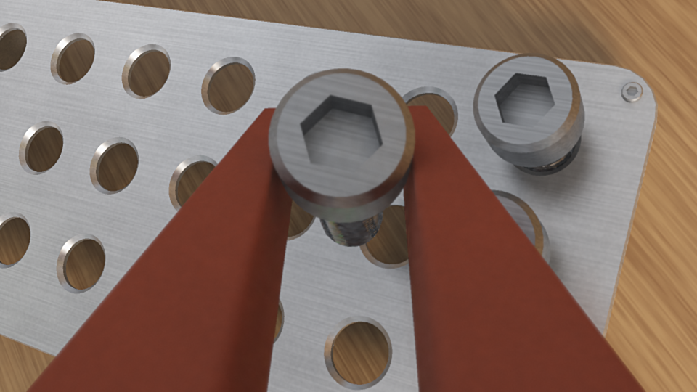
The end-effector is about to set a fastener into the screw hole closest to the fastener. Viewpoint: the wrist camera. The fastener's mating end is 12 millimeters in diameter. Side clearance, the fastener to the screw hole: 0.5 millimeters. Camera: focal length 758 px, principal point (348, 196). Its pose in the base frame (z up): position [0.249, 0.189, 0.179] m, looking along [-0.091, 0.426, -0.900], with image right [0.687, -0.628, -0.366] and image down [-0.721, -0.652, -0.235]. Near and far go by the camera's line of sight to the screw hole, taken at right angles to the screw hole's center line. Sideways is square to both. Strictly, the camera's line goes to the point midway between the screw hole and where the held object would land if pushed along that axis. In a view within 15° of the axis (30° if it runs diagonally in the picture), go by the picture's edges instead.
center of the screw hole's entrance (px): (391, 233)
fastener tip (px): (351, 217)
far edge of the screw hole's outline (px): (367, 219)
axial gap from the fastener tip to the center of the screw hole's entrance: 17 mm
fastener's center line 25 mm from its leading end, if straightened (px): (295, 185)
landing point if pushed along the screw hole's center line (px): (380, 234)
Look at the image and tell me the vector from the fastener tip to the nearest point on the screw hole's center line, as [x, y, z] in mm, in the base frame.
[1.8, -1.7, 0.0]
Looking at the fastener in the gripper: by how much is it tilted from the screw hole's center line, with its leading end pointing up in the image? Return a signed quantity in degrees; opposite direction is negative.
-9
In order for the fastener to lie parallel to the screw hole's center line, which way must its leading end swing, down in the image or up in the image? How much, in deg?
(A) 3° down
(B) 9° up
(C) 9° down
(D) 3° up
B
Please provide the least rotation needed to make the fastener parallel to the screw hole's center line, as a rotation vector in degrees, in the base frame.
[-14, -14, 0]
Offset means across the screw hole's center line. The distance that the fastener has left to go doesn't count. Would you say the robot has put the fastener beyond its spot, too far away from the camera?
Yes
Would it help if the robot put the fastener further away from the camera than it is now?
No
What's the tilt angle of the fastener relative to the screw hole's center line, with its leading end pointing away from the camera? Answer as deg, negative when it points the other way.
18
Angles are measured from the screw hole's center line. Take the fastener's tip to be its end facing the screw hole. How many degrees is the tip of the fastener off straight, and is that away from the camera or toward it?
18°, away from the camera
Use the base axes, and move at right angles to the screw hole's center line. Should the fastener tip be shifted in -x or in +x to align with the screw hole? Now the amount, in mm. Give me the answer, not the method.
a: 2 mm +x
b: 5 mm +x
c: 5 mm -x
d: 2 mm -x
a
